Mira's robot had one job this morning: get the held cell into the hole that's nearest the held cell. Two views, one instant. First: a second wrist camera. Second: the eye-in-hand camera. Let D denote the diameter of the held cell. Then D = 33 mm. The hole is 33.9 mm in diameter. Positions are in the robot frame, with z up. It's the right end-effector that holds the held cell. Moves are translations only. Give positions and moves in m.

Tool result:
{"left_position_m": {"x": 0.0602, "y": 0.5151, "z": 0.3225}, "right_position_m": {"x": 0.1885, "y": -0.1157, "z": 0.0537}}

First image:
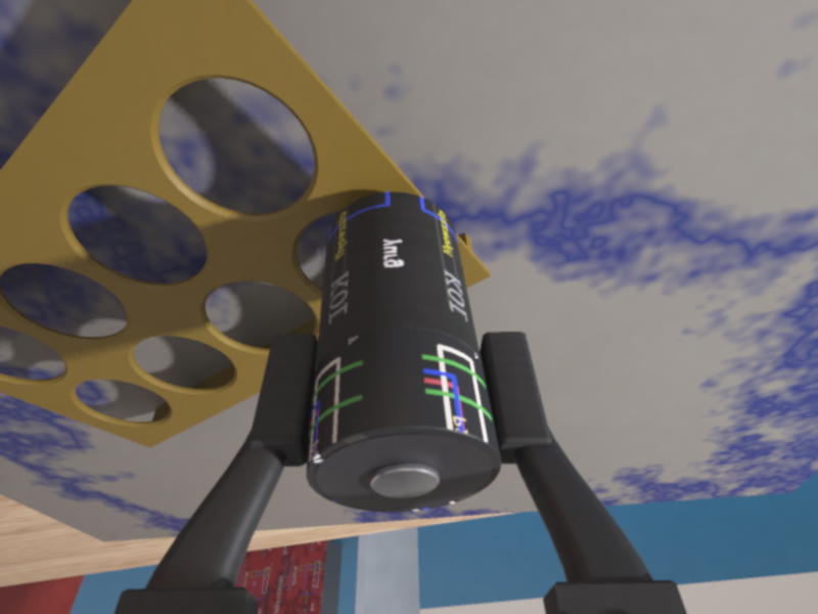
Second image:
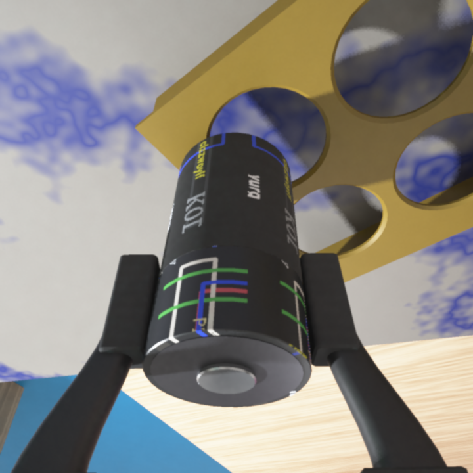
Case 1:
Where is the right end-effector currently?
{"x": 0.1885, "y": -0.1157, "z": 0.0537}
